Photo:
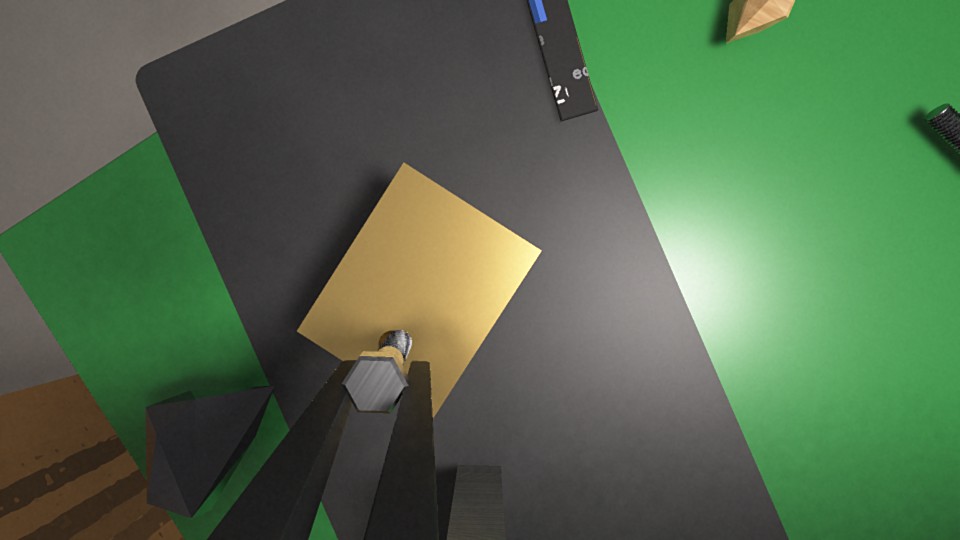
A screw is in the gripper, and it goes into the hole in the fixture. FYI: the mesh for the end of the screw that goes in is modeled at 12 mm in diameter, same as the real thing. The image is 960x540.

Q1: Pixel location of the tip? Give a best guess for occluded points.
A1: (399, 342)
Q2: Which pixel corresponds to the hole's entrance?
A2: (392, 344)
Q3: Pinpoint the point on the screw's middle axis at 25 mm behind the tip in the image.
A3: (392, 354)
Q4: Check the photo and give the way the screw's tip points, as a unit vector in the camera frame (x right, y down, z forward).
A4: [-0.05, -0.06, 1.00]
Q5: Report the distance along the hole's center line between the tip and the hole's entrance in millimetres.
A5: Hard to tell when looking along the axis: probably 0 to 15 mm. A side view would settle it.
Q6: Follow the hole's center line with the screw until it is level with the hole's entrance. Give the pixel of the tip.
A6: (400, 341)
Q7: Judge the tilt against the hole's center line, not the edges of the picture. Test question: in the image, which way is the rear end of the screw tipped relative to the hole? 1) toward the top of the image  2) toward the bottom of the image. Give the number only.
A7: 2
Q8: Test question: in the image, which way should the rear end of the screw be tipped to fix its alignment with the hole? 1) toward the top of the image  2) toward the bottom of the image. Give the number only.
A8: 1
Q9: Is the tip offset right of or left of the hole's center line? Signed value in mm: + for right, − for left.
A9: 3.6
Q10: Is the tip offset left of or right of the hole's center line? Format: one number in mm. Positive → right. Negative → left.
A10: 3.6
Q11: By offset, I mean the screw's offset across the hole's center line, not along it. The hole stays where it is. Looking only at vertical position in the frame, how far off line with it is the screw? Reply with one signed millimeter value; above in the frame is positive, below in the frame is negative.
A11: +1.7 mm
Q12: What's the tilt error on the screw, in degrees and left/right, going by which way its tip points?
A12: 4.0° left
